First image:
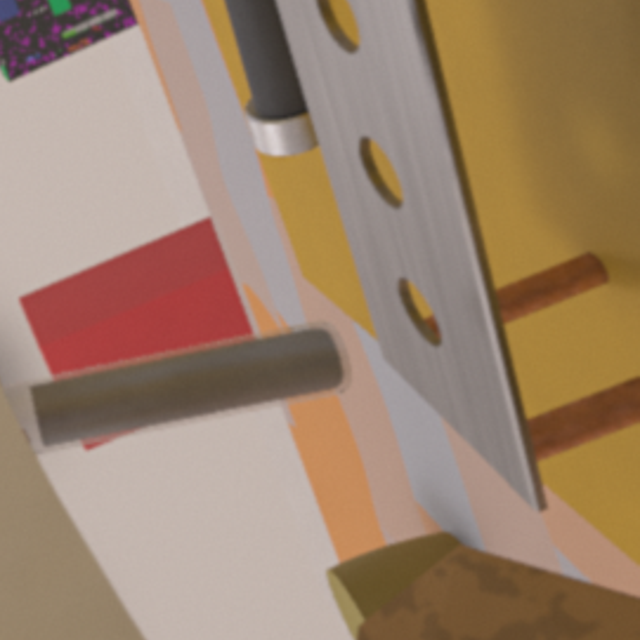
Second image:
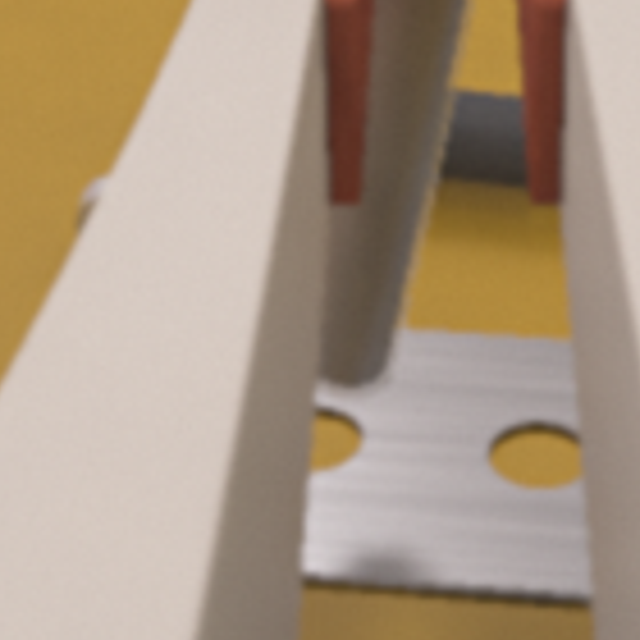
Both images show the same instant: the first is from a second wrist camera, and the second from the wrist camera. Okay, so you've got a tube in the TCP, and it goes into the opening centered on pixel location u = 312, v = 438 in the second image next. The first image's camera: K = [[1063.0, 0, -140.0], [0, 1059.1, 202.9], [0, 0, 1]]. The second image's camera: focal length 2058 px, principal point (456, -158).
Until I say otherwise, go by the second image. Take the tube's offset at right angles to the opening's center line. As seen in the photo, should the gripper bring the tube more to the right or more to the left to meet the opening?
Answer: It should bring it more to the left.
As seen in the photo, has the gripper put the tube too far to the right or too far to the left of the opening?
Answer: It has put it too far to the right.
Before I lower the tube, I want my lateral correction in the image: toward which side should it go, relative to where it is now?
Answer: The left.
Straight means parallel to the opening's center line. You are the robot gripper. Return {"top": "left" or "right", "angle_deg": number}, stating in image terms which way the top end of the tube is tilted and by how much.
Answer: {"top": "right", "angle_deg": 11}
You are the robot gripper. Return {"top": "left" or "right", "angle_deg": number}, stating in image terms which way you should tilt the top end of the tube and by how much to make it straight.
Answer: {"top": "left", "angle_deg": 11}
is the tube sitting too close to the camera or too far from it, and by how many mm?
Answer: too close to the camera, 8 mm
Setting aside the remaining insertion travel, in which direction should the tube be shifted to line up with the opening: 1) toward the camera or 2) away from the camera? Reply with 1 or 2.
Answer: 2
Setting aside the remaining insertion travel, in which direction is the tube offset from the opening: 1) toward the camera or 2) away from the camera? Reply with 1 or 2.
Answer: 1
